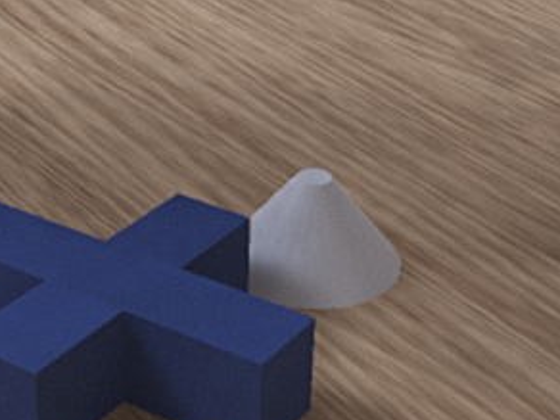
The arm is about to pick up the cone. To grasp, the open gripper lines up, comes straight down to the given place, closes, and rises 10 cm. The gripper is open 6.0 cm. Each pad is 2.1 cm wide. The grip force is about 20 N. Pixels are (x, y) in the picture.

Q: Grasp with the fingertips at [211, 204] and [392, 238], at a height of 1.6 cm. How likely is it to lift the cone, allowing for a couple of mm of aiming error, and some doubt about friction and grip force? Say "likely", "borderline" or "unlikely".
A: borderline
